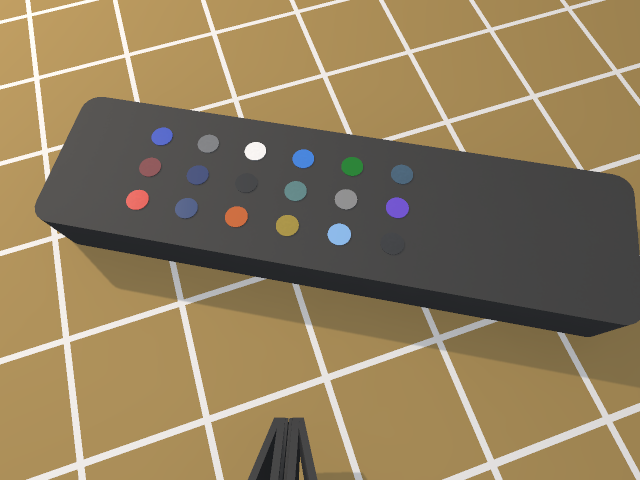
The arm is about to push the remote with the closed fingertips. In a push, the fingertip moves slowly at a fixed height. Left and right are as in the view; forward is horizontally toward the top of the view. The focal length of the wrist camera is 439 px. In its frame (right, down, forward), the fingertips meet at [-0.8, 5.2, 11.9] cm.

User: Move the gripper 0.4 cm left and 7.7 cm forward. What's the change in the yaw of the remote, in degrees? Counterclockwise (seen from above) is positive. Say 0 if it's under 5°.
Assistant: -20
